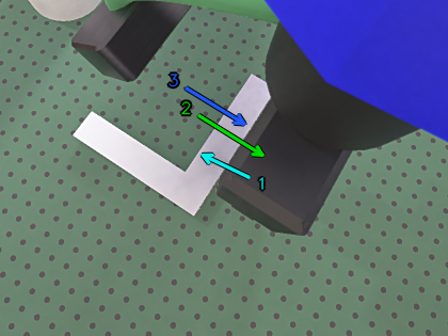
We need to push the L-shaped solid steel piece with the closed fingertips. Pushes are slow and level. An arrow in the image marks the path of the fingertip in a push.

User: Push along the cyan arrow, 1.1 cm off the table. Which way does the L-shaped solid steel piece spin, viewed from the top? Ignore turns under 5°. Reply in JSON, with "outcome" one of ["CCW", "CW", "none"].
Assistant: {"outcome": "none"}
